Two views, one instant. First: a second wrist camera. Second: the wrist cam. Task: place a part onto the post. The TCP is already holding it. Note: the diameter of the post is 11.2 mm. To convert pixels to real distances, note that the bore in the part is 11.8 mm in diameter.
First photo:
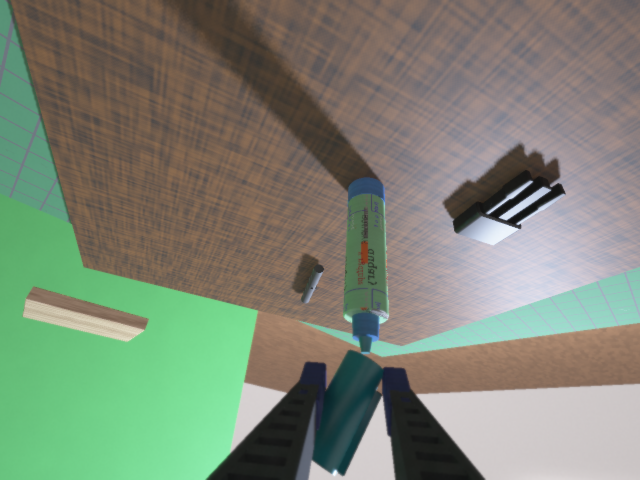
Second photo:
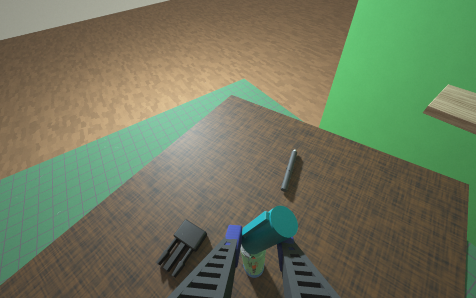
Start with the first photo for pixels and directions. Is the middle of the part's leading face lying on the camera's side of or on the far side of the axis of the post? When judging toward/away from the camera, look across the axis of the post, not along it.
Camera's side

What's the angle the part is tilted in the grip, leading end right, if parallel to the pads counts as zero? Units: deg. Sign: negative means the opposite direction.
27

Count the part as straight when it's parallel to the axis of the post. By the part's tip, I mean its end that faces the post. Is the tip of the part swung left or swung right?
It's swung right.

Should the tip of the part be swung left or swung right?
It should be swung left.
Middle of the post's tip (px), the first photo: (365, 353)
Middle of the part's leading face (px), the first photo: (366, 361)
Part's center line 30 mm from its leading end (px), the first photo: (323, 444)
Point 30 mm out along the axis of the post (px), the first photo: (365, 446)
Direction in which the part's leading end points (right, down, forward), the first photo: [0.52, -0.74, 0.42]
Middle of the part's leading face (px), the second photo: (251, 240)
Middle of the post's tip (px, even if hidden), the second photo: (252, 237)
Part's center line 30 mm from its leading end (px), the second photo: (278, 224)
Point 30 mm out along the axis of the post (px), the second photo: (251, 217)
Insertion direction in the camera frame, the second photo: [0.07, 0.65, 0.75]
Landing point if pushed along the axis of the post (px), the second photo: (252, 242)
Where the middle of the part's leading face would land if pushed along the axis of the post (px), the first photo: (366, 350)

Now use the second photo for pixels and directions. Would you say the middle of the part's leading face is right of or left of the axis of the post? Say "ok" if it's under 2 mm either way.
ok
